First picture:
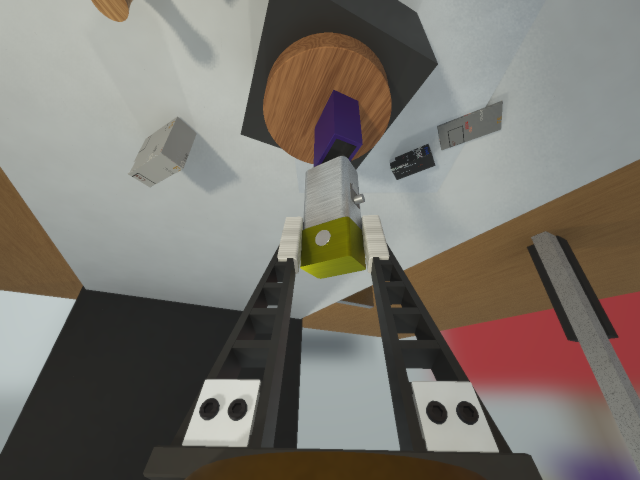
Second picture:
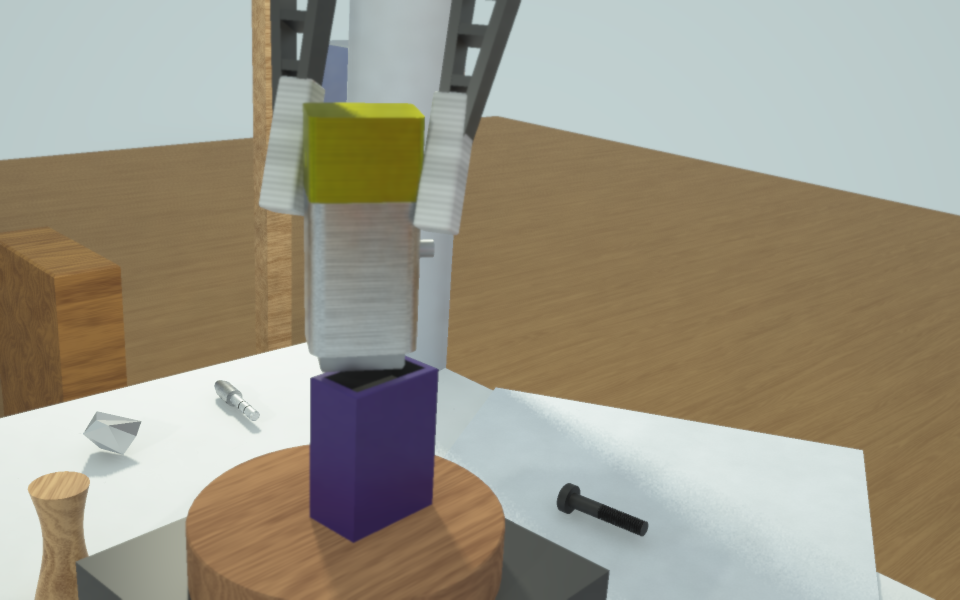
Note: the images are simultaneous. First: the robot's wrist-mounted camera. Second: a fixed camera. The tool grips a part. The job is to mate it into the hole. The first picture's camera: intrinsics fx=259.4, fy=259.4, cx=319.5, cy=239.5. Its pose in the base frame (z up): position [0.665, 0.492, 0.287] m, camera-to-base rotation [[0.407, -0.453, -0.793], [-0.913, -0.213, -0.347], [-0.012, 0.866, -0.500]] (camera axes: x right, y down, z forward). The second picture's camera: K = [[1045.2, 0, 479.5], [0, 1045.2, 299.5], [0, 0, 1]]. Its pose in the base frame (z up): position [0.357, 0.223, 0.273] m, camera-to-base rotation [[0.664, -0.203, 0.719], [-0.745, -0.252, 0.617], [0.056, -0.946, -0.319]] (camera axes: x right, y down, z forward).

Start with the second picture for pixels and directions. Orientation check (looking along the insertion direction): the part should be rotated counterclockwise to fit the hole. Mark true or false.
True

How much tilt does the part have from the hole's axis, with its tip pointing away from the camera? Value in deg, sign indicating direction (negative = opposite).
1.7

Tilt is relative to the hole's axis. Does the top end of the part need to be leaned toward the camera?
No

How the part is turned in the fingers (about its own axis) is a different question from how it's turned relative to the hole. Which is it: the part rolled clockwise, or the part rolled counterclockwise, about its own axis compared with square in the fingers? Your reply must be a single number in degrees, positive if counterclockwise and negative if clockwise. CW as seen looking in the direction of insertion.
28.5

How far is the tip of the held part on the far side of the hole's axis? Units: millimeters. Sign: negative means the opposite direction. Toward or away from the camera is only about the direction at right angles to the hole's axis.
-2

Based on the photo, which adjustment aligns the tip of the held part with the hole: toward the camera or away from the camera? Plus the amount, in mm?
Away, 2 mm

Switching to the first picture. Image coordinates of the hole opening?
(336, 158)

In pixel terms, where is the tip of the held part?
(331, 166)

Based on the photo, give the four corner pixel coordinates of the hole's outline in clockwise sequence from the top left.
(336, 138), (356, 146), (336, 174), (318, 168)

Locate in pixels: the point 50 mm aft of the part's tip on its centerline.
(332, 229)

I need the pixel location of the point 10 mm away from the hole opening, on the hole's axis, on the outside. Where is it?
(337, 168)

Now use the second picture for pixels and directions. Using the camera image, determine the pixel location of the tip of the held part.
(360, 362)

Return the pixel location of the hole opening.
(375, 372)

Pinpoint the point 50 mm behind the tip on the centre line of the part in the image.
(362, 197)

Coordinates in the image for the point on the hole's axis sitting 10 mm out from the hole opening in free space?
(376, 341)

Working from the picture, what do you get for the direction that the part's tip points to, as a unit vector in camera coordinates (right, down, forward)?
[-0.05, 0.94, 0.35]

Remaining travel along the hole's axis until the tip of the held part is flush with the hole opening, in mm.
4 mm

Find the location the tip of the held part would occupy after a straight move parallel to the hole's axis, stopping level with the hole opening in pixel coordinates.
(359, 374)

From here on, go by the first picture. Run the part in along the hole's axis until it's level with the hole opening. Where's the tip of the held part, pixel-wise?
(331, 162)
